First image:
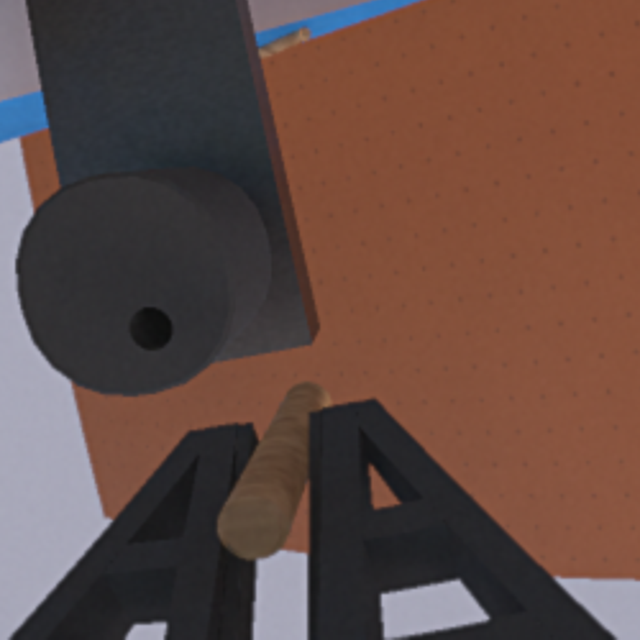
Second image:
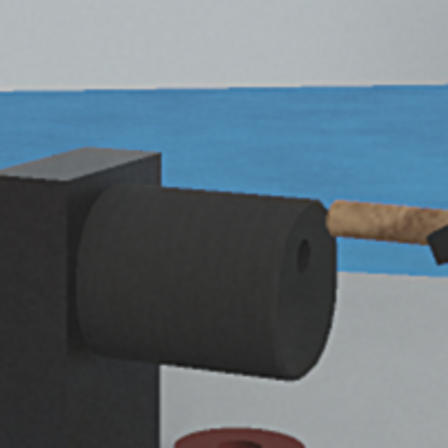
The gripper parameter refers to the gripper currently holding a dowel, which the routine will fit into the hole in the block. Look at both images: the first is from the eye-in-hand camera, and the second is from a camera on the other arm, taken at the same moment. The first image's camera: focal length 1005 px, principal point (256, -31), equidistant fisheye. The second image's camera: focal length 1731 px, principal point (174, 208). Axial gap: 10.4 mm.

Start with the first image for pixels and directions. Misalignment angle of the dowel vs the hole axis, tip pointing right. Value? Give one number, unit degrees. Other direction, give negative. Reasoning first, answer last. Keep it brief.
Tip at (308, 403)
30 mm back along its center line: (266, 498)
If it were straight, that would be at (267, 500)
The difference has a component of 0.8 px left
At about 13.44 px/mm, that's 0.8 / 13.44 = 0.1 mm
Its rear end leans asin(0.1 / 30) = 0° that way
Final answer: 0
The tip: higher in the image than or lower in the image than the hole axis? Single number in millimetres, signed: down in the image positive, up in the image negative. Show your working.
Tip at (308, 403), hole at (150, 328)
Gap along the axis ≈ 10.4 mm
Pushed straight in, it lands at (317, 380)
Its miss has a component of 45.9 px down in the image
Scale that way ≈ 8.42 px/mm
Offset = 45.9 / 8.42 = 5.5 mm
Final answer: 5.5
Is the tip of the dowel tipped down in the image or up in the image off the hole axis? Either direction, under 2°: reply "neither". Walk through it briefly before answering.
Tip at (308, 403)
30 mm back along its center line: (266, 498)
If it were straight, that would be at (267, 500)
The difference has a component of 2.6 px up in the image
At about 12.15 px/mm, that's 2.6 / 12.15 = 0.2 mm
Its rear end leans asin(0.2 / 30) = 0° that way
Final answer: neither
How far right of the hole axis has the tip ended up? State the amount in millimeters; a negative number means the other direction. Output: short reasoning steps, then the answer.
Tip at (308, 403), hole at (150, 328)
Gap along the axis ≈ 10.4 mm
Pushed straight in, it lands at (317, 380)
Its miss has a component of 166.8 px right
Scale that way ≈ 8.69 px/mm
Offset = 166.8 / 8.69 = 19.2 mm
Final answer: 19.2
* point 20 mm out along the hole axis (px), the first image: (99, 363)
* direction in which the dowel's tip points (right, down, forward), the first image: [0.15, 0.18, 0.97]
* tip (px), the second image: (331, 217)
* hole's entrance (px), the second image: (303, 256)
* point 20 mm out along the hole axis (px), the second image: (438, 269)
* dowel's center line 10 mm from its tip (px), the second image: (404, 224)
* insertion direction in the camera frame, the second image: [-0.91, -0.08, 0.41]
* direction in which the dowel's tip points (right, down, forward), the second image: [-0.91, -0.09, 0.41]
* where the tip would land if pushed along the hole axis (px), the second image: (258, 211)
